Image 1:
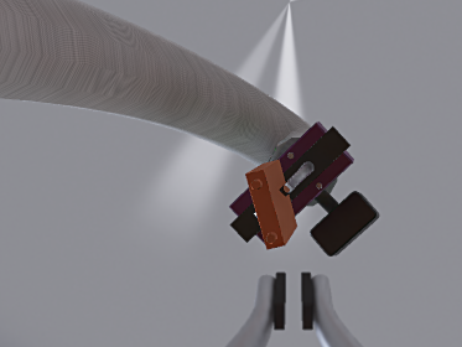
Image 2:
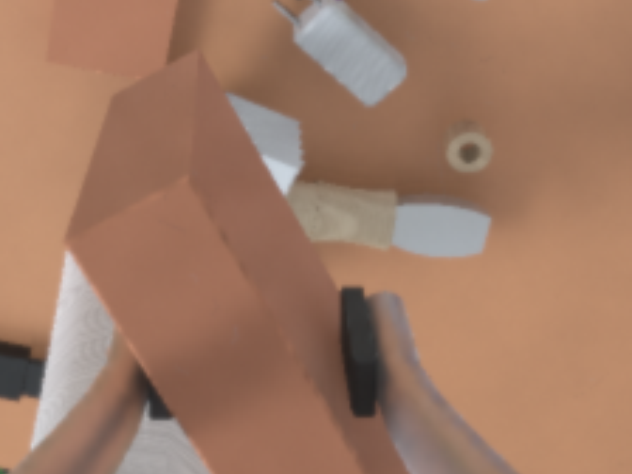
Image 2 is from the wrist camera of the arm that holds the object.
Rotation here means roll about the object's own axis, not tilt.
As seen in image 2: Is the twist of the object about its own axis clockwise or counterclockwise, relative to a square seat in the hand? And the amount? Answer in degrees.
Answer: 29° counterclockwise
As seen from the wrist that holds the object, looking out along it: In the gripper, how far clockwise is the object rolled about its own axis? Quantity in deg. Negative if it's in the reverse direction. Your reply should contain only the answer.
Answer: -29
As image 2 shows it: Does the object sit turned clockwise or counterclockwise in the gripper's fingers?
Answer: Counterclockwise
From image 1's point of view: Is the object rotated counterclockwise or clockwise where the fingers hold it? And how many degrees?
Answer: 29° clockwise
